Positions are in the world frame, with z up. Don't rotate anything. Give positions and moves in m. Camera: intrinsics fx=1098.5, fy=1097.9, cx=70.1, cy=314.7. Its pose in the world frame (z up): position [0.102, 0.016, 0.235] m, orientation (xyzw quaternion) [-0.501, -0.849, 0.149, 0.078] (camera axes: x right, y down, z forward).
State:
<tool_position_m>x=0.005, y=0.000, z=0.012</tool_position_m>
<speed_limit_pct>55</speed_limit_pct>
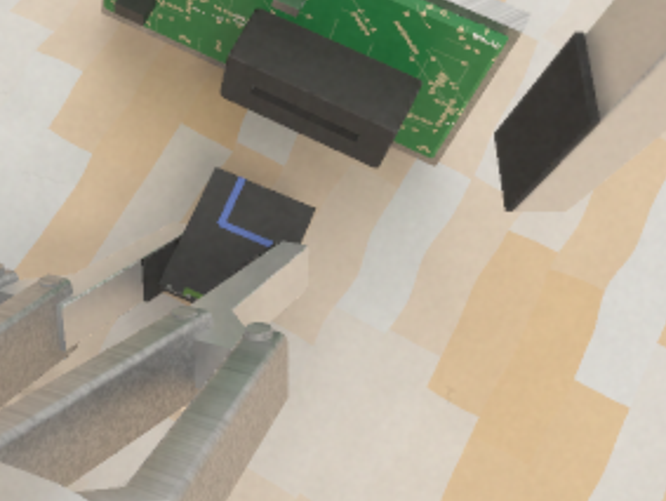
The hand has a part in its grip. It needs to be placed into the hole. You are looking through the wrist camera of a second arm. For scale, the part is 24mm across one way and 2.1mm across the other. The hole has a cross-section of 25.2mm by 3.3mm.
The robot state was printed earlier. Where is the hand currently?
x=0.005, y=0.000, z=0.012
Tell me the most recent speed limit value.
55%
